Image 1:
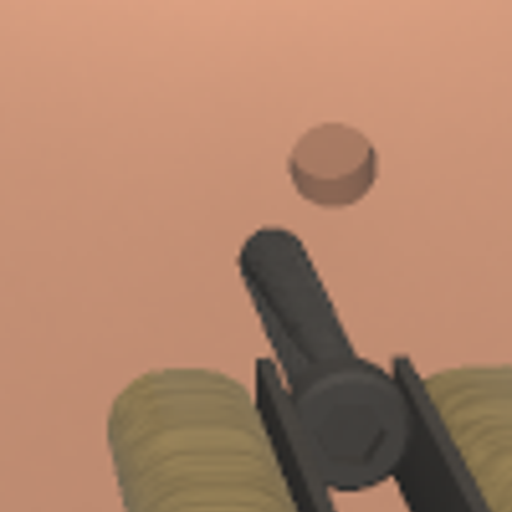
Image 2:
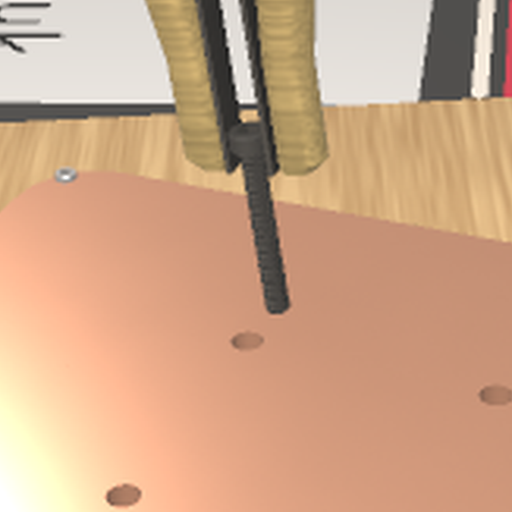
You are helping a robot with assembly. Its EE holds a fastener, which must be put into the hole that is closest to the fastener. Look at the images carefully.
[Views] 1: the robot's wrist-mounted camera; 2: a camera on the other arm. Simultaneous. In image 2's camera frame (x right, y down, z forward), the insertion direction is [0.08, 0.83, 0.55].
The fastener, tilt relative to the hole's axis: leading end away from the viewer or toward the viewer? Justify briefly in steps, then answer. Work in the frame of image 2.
Leading end at (278, 308)
30 mm back along its center line: (248, 136)
If it were straight, that would be at (267, 139)
The difference has a component of 4.9 px away from the viewer
At about 3.18 px/mm, that's 4.9 / 3.18 = 1.5 mm
Its rear end leans asin(1.5 / 30) = 3° that way, so its leading end points toward the viewer
Final answer: Toward

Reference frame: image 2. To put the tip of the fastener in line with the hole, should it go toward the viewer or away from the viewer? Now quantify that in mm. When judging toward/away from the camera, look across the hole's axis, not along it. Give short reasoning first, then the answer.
Image 2: leading end at (278, 308), hole at (247, 341)
Image 1: leading end at (271, 258), hole at (333, 165)
Let g be the gap along the axis, d the offset away from image 2's camera, and s the offset to the right in image 2
s ≈ 5.2 mm
In image 2 it looks 4.7 mm out along the axis: 0.83 g + 0.57 d - 0.01 s = 4.7
In image 1 it looks 4.8 mm out along the axis: 0.25 g + 0.93 d + 0.27 s = 4.8
Solving: g = 3.9 mm, d = 2.6 mm
Final answer: 2.6 mm toward
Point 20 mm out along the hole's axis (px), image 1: (347, 257)
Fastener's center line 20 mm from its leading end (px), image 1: (319, 364)
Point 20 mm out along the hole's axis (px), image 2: (239, 232)
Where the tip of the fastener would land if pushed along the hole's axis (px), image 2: (279, 329)
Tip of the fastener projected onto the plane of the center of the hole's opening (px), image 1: (270, 240)
